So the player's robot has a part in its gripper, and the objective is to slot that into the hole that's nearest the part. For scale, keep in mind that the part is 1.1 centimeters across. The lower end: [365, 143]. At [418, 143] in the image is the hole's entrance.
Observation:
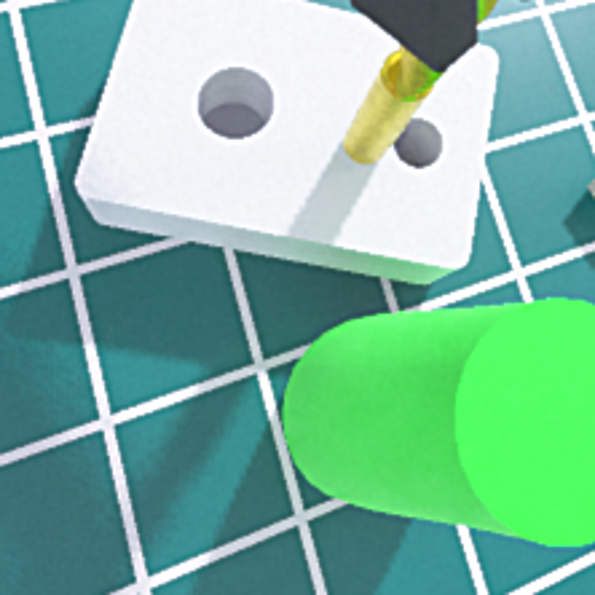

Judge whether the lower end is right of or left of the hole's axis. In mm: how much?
14 mm left

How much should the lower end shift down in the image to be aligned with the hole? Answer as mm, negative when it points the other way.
-2
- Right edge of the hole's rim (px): [443, 144]
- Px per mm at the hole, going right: 3.9
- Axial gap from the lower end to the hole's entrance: 2 mm
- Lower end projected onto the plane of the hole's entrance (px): [363, 145]
